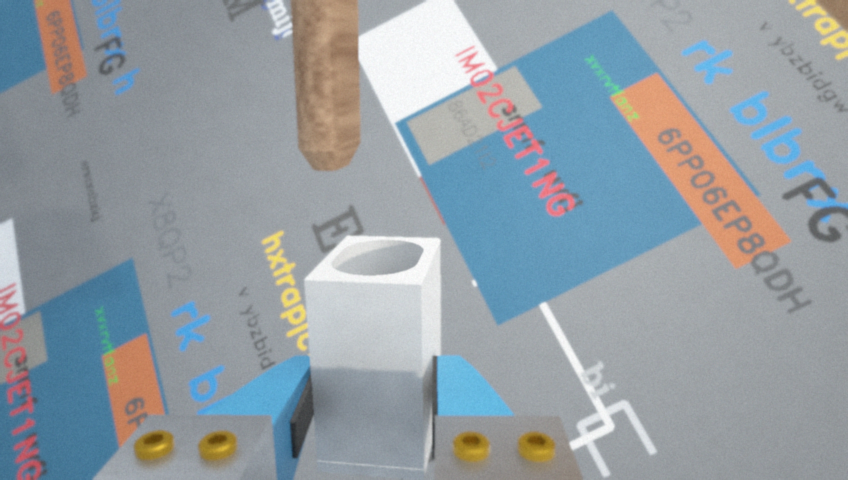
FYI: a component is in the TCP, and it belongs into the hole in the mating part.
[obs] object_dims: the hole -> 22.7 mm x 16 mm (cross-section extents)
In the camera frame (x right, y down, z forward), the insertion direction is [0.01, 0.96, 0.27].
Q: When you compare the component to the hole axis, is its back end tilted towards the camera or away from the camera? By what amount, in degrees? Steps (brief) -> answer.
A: If it were straight, the component would be seen about 81° from end-on
It's seen about 79° from end-on
Its back end leans 81 - 79 = 2° towards the camera, so its leading end points away from the camera
Answer: towards, 2°
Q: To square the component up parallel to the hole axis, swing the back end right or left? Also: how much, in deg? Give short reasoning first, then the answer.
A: Leading end at (331, 166)
20 mm back along its center line: (327, 51)
If it were straight, that would be at (325, 52)
The difference has a component of 2.4 px right
At about 5.83 px/mm, that's 2.4 / 5.83 = 0.4 mm
Its back end leans asin(0.4 / 20) = 1° that way, so its leading end points left
Answer: left, 1°
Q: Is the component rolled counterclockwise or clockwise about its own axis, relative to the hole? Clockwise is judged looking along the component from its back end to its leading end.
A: clockwise
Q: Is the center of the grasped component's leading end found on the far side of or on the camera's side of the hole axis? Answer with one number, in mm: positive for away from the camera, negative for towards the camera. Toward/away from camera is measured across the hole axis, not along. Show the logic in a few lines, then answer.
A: Leading end at (331, 166), hole at (379, 255)
Gap along the axis ≈ 16.8 mm
Pushed straight in, it lands at (335, 253)
Its miss has a component of 4.3 px away from the camera
Scale that way ≈ 1.55 px/mm
Offset = 4.3 / 1.55 = 2.8 mm
Answer: 2.8
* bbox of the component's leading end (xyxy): [312, 161, 349, 171]
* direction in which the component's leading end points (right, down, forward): [-0.02, 0.95, 0.32]
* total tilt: 3°
